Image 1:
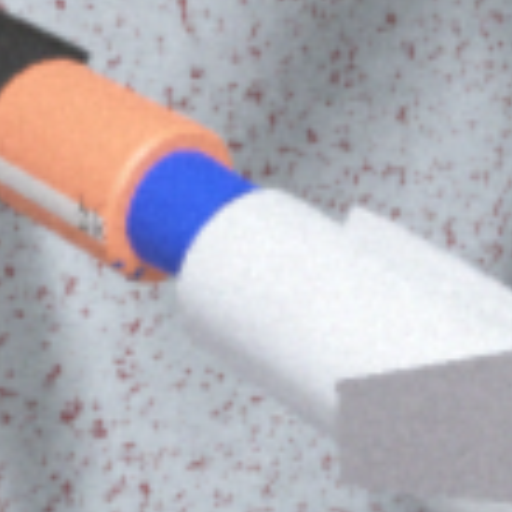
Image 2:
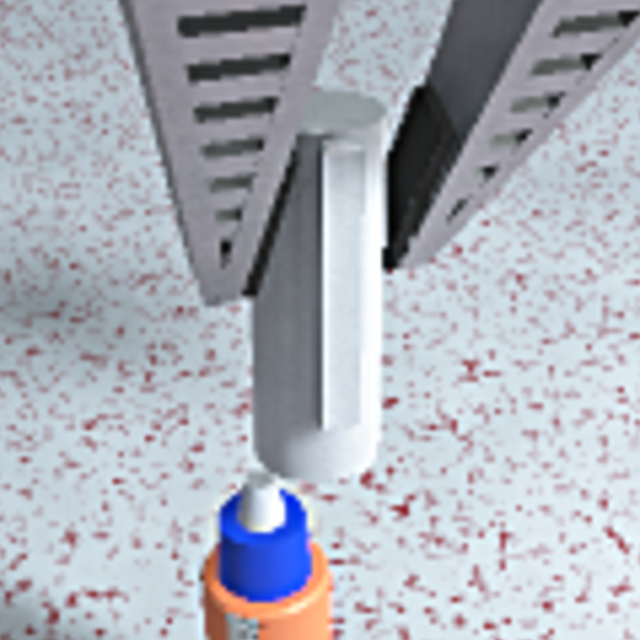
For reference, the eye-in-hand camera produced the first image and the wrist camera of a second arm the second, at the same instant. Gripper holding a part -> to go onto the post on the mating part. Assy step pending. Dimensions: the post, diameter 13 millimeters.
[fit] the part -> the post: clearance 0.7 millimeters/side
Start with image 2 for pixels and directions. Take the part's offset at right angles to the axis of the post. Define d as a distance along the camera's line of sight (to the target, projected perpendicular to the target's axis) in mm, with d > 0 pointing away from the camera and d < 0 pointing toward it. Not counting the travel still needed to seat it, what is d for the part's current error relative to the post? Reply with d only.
2.7

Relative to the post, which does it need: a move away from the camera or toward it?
toward

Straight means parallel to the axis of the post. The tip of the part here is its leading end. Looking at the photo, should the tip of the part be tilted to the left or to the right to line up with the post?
To the right.

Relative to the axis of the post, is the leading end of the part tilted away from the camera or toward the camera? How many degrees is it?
toward, 3°

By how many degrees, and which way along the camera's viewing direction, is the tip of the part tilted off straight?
3° toward the camera

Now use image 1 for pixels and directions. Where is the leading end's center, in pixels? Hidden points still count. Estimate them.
(244, 270)

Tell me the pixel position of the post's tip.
(280, 267)

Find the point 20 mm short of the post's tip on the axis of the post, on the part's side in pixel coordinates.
(437, 354)

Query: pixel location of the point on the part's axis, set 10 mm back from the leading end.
(319, 318)

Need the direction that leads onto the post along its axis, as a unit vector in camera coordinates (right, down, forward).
[-0.76, -0.45, 0.47]

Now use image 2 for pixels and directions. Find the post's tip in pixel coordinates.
(259, 479)

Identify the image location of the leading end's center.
(315, 448)

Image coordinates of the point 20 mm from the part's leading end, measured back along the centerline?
(315, 314)

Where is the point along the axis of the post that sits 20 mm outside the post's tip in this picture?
(250, 348)

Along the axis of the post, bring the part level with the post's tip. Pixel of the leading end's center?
(316, 463)

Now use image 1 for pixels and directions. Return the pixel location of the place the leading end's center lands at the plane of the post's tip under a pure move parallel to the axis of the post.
(226, 260)

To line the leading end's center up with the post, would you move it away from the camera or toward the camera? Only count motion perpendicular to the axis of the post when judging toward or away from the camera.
away

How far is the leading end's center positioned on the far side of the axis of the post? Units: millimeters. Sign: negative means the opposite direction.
-7.8
